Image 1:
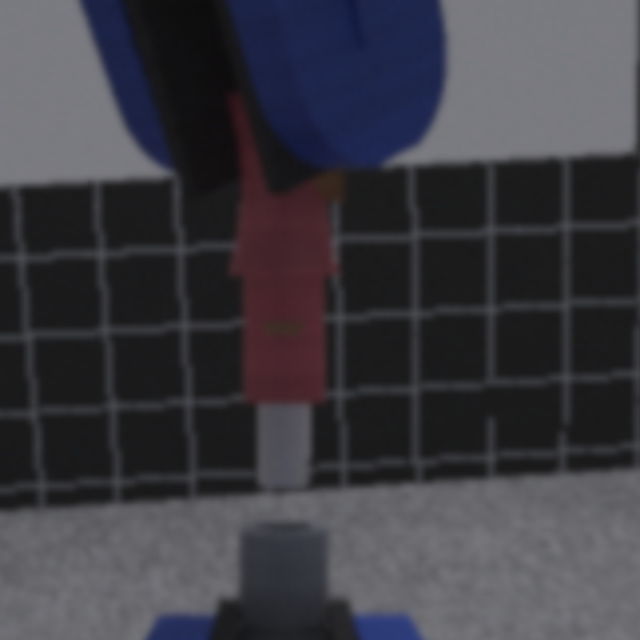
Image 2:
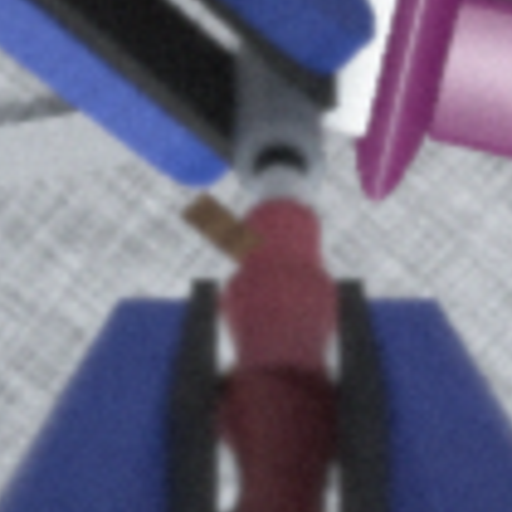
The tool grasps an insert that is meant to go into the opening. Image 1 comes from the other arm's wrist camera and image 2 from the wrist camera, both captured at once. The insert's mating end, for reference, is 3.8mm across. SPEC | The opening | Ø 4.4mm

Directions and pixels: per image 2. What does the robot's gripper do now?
It's lined up and straight, so slide it straight in.
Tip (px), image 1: [284, 485]
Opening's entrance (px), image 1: [284, 525]
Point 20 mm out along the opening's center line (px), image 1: [284, 262]
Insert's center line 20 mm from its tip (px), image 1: [284, 220]
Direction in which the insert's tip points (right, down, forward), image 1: [0.00, 0.99, 0.13]
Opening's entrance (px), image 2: [280, 168]
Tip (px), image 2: [280, 188]
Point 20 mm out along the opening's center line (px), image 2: [280, 312]
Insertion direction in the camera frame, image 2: [0.00, -0.48, 0.88]
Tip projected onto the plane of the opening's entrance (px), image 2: [280, 168]
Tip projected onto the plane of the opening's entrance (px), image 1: [284, 525]
